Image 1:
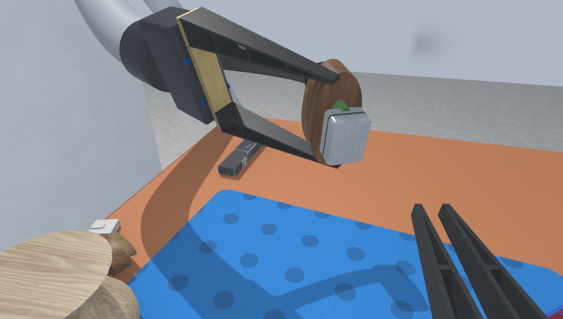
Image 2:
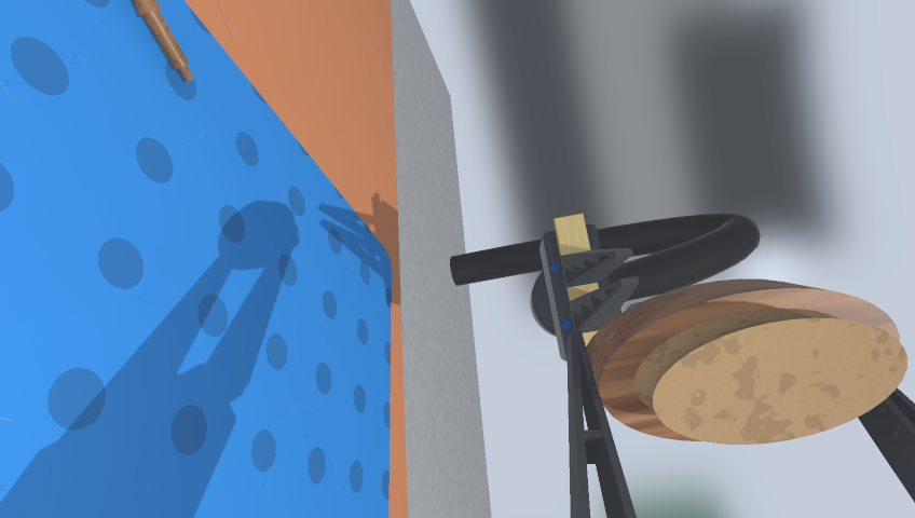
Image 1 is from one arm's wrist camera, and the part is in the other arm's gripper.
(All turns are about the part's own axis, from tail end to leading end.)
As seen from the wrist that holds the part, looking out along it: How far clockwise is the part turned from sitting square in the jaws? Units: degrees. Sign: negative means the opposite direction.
-12

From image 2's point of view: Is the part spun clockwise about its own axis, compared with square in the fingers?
no

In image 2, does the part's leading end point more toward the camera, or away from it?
away

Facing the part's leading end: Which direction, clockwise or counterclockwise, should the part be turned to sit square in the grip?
counterclockwise

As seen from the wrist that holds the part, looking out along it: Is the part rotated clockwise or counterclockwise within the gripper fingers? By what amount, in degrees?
counterclockwise, 12°

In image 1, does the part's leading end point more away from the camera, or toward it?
toward
